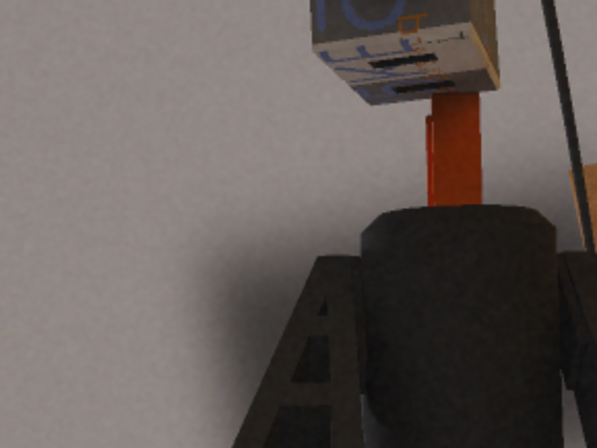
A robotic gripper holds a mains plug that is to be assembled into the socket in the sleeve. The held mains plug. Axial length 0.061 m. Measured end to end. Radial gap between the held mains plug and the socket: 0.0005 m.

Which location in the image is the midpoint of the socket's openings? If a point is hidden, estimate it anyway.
(414, 74)
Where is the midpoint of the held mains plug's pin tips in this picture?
(451, 104)
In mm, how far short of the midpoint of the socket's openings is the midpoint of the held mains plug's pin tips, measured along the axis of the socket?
0.3 mm
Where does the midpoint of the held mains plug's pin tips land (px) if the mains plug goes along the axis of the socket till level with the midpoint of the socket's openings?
(450, 102)
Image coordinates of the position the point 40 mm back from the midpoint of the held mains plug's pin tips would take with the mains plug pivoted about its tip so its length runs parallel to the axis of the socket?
(470, 394)
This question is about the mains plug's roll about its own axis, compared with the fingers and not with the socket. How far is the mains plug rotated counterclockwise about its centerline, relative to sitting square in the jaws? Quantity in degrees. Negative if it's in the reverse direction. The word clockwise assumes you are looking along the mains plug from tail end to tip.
3
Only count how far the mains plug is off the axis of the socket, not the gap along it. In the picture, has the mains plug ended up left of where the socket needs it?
No
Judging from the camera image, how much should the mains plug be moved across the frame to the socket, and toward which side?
4.5 mm toward the left
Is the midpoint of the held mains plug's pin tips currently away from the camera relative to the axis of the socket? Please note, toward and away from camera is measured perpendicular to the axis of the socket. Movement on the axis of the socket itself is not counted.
yes
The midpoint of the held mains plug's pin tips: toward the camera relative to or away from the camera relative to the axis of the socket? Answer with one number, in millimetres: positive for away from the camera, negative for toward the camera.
15.4
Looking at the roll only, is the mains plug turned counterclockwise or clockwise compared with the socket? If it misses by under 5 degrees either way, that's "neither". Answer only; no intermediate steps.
clockwise
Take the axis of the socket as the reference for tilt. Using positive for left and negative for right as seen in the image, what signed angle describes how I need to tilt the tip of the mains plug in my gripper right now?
2°
